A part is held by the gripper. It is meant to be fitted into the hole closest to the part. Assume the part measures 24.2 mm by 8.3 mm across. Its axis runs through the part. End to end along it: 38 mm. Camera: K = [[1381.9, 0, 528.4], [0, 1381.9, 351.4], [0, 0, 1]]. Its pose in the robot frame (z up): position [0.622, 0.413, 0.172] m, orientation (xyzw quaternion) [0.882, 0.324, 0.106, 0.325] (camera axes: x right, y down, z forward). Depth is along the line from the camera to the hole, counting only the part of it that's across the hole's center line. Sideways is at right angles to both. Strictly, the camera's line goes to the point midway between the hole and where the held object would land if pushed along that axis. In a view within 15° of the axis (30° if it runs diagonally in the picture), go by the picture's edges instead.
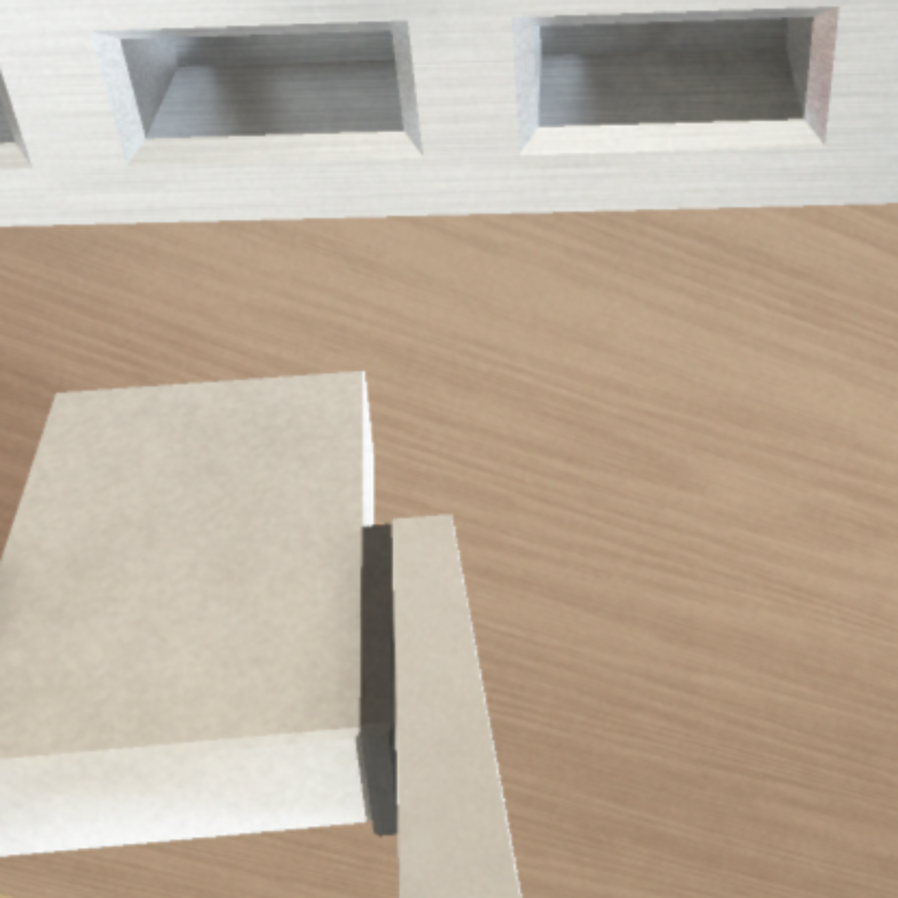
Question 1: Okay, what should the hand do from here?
Tilt the part's back end 4 degrees left and 9 degrees away from the camera, pivoting on its tip. Shift the part 5.1 mm left and 5.0 mm toward the camera. Then slide it straight in.

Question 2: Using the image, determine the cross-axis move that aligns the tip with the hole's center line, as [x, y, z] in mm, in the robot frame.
[-6.4, 3.1, 0.0]

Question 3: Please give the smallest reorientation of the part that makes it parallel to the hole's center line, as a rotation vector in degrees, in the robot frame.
[9, -1, 0]

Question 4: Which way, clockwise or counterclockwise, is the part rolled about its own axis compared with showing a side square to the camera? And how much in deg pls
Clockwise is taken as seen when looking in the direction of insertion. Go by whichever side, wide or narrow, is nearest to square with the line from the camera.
15 degrees counterclockwise

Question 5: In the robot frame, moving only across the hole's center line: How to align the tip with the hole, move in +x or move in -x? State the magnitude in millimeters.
6.4 mm -x

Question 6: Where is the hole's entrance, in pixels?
x=261, y=96

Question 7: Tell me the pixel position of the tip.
x=219, y=420

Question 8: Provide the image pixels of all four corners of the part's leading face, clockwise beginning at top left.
x=63, y=394, x=359, y=372, x=367, y=446, x=82, y=467

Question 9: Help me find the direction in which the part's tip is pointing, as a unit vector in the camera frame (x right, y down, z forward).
[-0.10, -0.55, 0.83]

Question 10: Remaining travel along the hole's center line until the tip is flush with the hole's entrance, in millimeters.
41.2 mm

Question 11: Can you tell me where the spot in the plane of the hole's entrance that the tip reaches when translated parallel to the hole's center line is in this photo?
x=296, y=151
